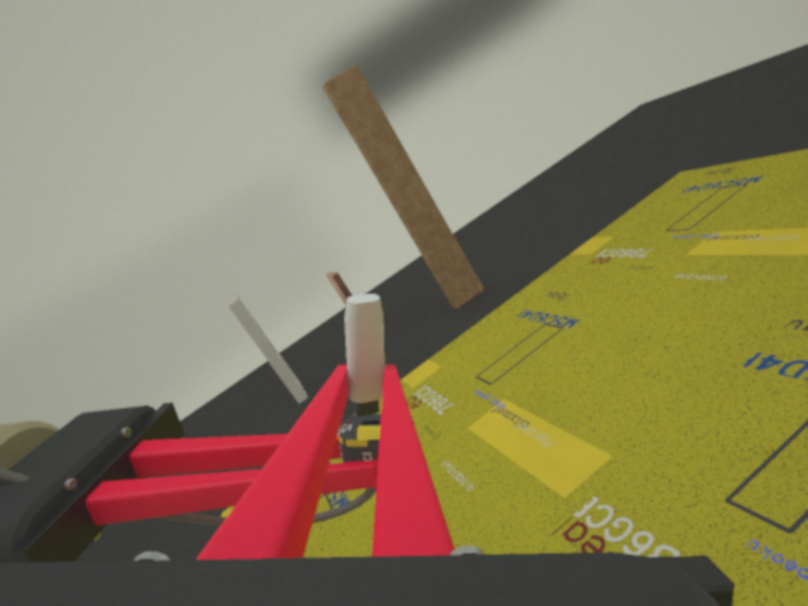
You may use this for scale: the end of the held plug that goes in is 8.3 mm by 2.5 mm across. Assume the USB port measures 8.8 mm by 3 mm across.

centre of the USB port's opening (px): (373, 423)
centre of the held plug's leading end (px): (367, 413)
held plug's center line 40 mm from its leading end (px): (363, 303)
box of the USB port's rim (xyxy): [361, 420, 385, 425]
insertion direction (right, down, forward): [0.11, 0.94, 0.34]
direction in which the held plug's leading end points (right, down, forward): [0.01, 0.92, 0.40]
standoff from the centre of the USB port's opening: 11.0 mm
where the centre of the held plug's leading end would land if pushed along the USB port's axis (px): (371, 441)
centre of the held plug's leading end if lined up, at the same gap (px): (369, 396)

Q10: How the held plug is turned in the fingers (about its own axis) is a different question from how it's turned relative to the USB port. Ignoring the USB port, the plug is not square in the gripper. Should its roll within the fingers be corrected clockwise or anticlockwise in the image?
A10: Clockwise

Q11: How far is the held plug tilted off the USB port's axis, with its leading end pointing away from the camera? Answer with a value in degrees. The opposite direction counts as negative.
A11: 4

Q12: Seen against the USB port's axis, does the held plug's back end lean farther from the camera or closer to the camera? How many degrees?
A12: closer, 4°

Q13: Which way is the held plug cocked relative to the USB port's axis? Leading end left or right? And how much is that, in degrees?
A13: left, 5°

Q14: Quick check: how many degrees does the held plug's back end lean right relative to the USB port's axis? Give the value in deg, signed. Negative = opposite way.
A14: 5

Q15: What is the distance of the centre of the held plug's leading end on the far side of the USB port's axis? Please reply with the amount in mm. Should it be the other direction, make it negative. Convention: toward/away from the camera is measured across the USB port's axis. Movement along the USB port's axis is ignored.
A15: -11.3

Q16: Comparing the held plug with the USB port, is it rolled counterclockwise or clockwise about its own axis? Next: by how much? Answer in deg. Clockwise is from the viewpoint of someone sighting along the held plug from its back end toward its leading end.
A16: counterclockwise, 25°

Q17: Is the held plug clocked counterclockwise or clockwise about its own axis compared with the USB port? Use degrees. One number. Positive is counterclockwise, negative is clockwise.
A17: 25
